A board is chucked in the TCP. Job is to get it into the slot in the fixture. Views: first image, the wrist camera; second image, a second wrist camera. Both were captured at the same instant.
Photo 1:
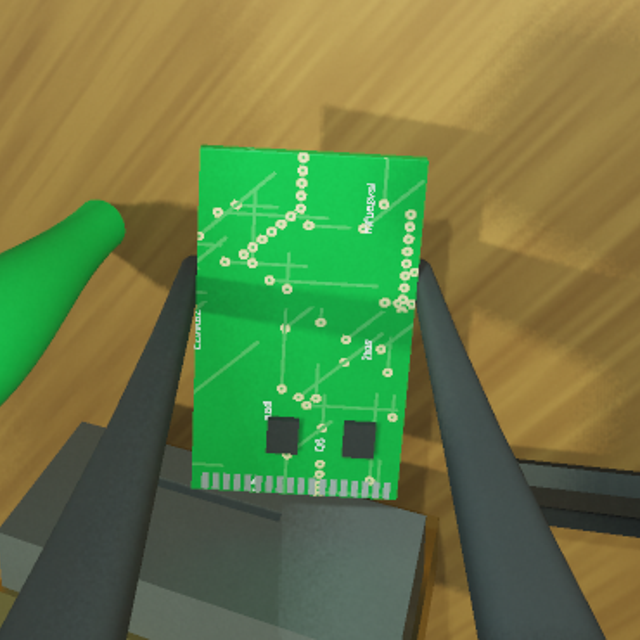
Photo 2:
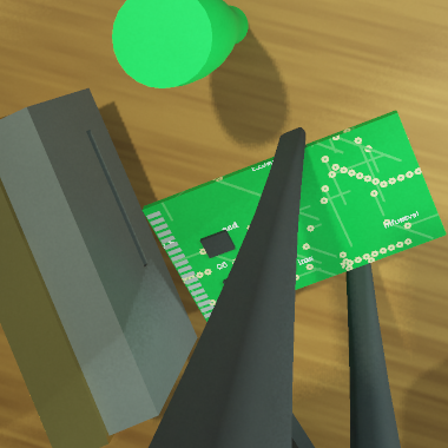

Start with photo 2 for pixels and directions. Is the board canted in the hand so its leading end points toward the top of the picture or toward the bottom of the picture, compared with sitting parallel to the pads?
Up
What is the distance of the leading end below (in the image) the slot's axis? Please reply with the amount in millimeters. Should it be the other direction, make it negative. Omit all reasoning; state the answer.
22.2
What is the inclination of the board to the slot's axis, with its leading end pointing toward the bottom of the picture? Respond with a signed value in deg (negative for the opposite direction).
-3
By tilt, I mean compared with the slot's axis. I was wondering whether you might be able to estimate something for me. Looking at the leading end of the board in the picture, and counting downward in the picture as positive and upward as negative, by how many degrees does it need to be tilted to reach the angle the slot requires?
+3°
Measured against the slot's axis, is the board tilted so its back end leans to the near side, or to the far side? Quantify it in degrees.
Far side, 1 degree
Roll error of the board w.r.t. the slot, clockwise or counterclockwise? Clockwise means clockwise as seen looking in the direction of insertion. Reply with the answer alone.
Counterclockwise
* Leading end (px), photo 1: (293, 491)
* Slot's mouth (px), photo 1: (188, 490)
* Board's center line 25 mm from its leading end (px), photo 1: (300, 377)
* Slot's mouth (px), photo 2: (117, 197)
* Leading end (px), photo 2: (175, 266)
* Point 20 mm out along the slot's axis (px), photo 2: (183, 167)
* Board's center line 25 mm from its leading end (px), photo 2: (262, 233)
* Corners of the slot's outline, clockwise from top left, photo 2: (86, 131), (90, 129), (148, 263), (144, 267)
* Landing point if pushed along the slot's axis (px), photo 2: (149, 277)
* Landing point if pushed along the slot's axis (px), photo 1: (294, 525)
